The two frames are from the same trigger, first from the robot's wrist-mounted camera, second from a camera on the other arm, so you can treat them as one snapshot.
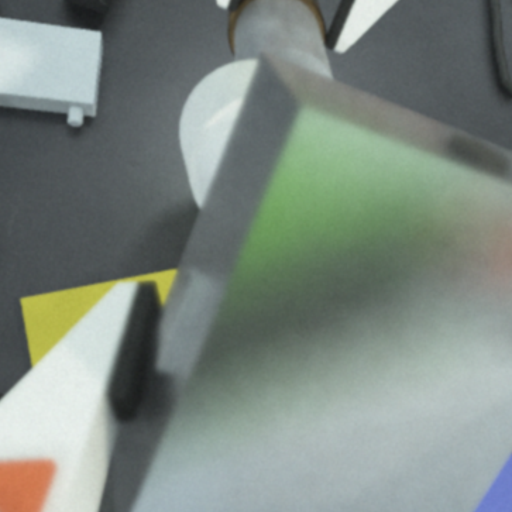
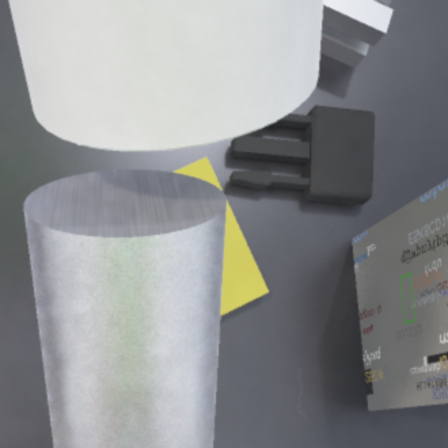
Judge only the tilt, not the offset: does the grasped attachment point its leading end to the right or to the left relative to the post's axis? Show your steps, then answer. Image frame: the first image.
Leading end at (253, 131)
50 mm back along its center line: (312, 248)
If it were straight, that would be at (260, 284)
The difference has a component of 54.9 px to the right
At about 6.95 px/mm, that's 54.9 / 6.95 = 7.9 mm
Its back end leans asin(7.9 / 50) = 9° that way, so its leading end points to the left
So: left
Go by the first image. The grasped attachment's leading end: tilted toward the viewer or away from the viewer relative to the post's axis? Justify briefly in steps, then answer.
If it were straight, the grasped attachment would be seen about 26° from end-on
It's seen about 21° from end-on
Its back end leans 26 - 21 = 5° toward the viewer, so its leading end points away from the viewer
So: away
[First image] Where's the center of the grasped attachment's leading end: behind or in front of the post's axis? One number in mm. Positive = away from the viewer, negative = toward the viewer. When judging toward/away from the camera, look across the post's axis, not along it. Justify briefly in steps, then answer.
The first image: leading end at (253, 131), post at (285, 97)
The second image: leading end at (172, 87), post at (125, 199)
Let g be the gap along the axis, d the offset away from the first image's camera, and s the offset to the right in the first image
s ≈ -7.2 mm
In the first image it looks 5.9 mm out along the axis: 0.4 g + 0.92 d + 0.05 s = 5.9
In the second image it looks 10.5 mm out along the axis: 0.95 g + 0.28 d - 0.13 s = 10.5
Solving: g = 9.2 mm, d = 2.8 mm
So: 2.8
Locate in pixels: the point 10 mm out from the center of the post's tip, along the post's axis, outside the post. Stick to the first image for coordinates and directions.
(288, 118)
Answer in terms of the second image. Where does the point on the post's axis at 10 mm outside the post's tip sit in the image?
(121, 92)
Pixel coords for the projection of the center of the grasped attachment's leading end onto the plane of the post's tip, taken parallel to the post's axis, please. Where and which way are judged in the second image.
(172, 181)
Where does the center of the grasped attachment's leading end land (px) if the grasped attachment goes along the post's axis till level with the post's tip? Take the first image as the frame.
(252, 112)
